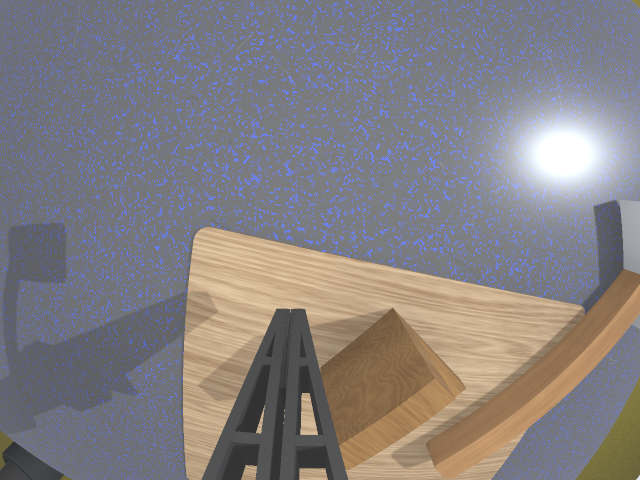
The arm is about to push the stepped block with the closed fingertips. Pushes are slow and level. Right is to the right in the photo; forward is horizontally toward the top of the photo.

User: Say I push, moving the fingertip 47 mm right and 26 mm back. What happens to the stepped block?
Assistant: It slides, and turns clockwise by about 30° (seen from above).

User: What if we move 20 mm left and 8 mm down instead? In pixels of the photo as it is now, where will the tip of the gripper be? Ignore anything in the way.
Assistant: (243, 312)

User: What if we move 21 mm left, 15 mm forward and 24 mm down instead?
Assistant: (246, 264)
